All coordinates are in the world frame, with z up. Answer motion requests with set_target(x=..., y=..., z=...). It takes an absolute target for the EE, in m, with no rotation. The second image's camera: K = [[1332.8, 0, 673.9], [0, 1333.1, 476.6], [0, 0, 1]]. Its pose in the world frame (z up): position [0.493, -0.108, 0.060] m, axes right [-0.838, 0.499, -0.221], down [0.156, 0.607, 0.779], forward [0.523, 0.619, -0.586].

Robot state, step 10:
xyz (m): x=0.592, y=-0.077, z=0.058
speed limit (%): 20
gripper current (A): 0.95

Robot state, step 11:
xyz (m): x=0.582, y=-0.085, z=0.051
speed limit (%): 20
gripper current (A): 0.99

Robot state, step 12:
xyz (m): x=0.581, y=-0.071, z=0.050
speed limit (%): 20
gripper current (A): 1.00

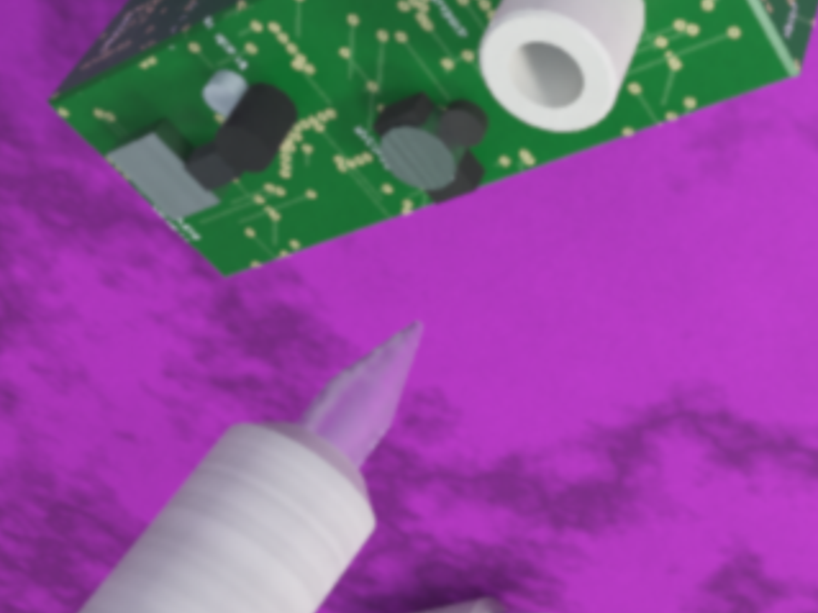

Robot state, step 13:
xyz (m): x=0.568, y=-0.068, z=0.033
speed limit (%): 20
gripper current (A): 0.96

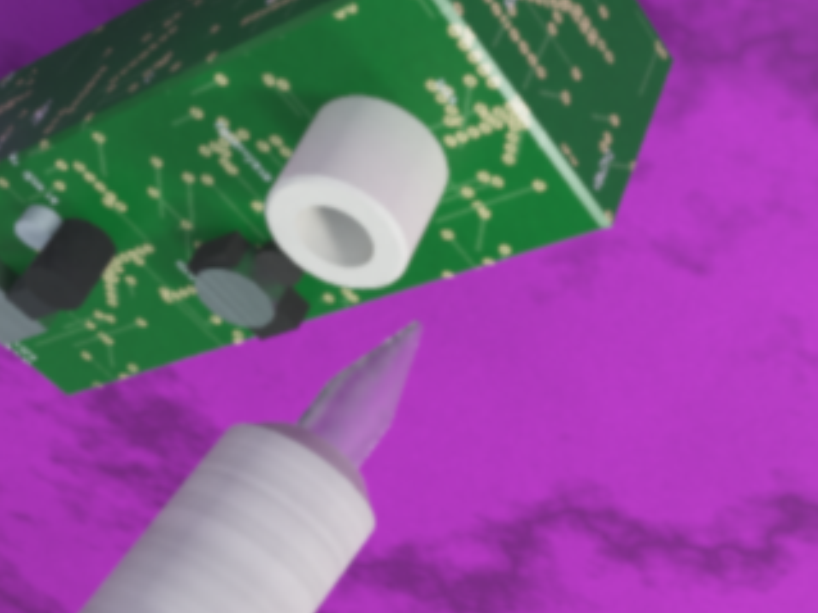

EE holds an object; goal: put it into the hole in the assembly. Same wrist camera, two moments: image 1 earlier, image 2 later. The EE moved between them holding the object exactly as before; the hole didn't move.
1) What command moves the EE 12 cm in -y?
set_target(x=0.568, y=-0.188, z=0.033)
